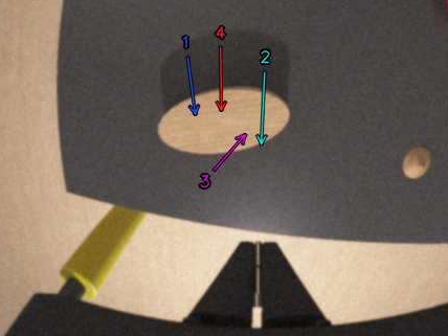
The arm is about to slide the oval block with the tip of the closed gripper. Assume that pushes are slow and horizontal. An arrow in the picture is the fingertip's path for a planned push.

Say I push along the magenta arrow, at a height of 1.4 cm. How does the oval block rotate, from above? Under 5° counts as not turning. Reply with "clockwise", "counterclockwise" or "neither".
counterclockwise
